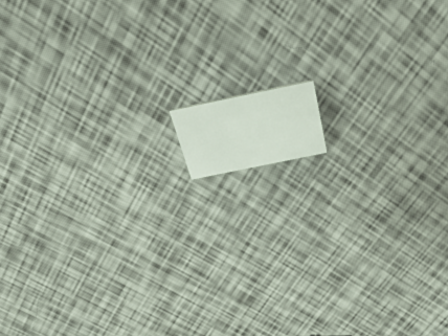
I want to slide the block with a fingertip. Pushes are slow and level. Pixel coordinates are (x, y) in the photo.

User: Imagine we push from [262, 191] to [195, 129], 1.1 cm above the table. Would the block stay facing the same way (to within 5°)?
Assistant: No.
